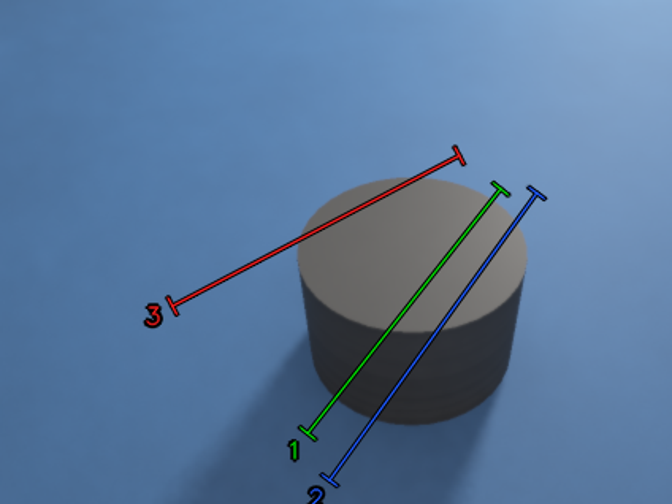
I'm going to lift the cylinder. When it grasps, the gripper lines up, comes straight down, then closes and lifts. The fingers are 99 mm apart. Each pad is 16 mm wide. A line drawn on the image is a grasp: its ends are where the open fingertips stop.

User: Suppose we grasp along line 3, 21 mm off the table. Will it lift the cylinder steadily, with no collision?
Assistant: No
